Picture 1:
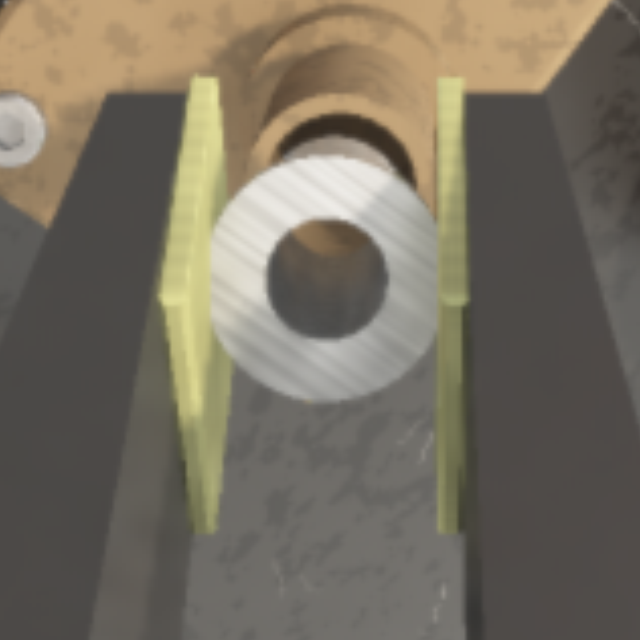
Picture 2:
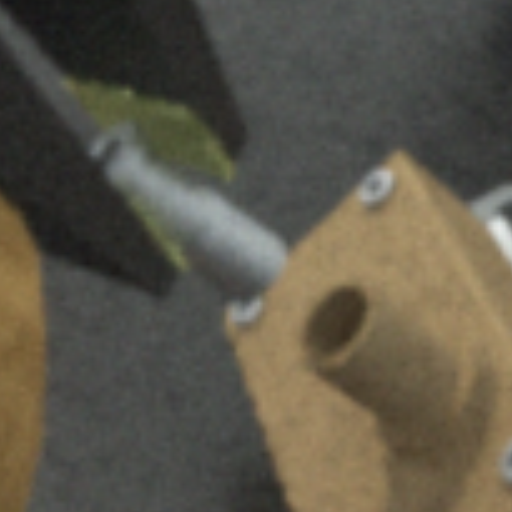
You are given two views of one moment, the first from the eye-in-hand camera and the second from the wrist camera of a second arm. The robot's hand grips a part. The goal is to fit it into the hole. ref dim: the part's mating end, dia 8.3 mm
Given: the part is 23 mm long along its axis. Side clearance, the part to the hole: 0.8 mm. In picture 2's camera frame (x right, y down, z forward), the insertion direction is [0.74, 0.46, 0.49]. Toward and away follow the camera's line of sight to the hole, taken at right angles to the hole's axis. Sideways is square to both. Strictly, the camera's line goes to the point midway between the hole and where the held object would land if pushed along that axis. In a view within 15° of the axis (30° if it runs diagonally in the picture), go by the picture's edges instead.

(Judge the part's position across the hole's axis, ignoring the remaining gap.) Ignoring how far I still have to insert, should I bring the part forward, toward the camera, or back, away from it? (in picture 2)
I should bring it forward.

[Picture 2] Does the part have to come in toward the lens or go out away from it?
in

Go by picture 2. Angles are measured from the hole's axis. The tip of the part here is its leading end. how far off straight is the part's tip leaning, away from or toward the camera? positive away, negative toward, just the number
-8.9°
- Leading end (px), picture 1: (334, 207)
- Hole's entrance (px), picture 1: (340, 187)
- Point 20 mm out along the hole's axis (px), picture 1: (324, 291)
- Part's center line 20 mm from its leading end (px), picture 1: (327, 268)
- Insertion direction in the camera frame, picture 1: [0.00, -0.21, 0.98]
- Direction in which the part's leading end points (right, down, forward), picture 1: [-0.03, -0.06, 1.00]
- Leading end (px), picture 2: (261, 273)
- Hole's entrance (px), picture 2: (334, 322)
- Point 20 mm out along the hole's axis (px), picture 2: (215, 234)
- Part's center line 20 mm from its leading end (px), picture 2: (124, 175)
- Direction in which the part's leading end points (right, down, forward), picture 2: [0.79, 0.51, 0.35]
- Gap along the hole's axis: 11 mm
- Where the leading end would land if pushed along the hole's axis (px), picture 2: (324, 319)
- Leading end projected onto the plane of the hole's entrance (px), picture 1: (341, 158)
